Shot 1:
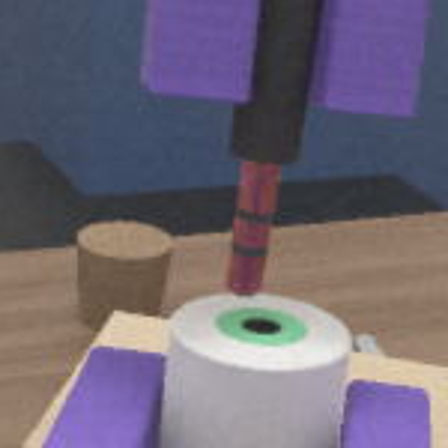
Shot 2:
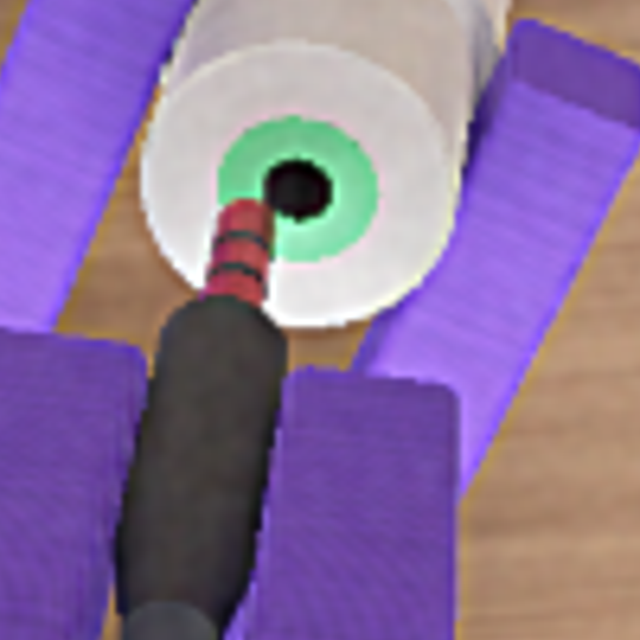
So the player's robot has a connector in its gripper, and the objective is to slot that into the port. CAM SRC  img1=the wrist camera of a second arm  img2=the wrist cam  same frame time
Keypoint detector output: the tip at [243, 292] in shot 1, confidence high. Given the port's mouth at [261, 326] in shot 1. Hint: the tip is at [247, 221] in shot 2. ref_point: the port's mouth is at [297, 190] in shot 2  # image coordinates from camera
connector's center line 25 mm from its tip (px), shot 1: [280, 39]
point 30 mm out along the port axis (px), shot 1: [296, 25]
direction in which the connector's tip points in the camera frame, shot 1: [-0.15, 0.95, 0.28]
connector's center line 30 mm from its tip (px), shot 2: [189, 530]
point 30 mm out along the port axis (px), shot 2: [228, 484]
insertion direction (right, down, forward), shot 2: [0.09, -0.41, 0.91]
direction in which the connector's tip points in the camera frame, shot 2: [0.06, -0.41, 0.91]
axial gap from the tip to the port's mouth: 3.7 mm
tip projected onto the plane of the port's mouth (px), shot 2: [255, 190]
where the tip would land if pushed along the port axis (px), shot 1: [239, 327]
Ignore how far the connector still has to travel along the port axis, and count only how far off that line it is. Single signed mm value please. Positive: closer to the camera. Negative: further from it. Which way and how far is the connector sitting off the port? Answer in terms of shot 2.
-0.6
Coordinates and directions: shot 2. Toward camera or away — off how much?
0.6 mm away from the camera.
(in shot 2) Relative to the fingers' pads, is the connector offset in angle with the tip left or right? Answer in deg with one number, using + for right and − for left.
0
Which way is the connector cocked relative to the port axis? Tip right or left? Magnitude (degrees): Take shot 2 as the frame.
left, 2°
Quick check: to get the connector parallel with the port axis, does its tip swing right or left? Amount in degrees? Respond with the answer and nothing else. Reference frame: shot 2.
right, 2°
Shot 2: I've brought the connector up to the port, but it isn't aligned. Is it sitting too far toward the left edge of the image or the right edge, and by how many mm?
The left edge, 2.3 mm
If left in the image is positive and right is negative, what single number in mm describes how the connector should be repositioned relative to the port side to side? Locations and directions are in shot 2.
-2.3 mm
